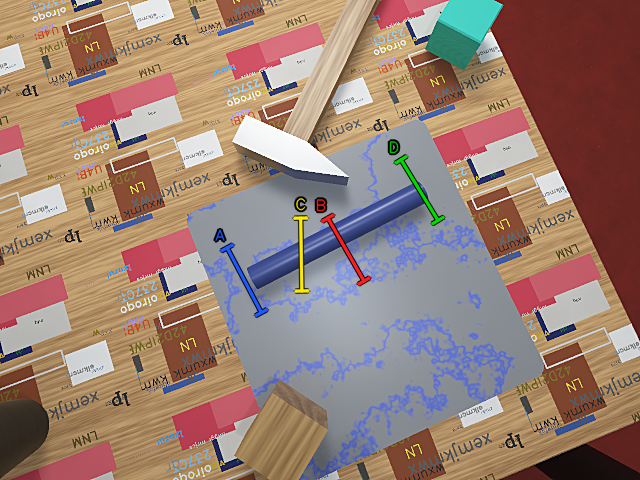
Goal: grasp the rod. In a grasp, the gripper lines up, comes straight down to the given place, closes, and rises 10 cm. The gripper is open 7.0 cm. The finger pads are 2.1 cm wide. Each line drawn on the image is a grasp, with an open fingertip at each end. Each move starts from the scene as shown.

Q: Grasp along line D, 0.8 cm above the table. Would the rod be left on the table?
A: No.

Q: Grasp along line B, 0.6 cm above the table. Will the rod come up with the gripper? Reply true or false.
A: true
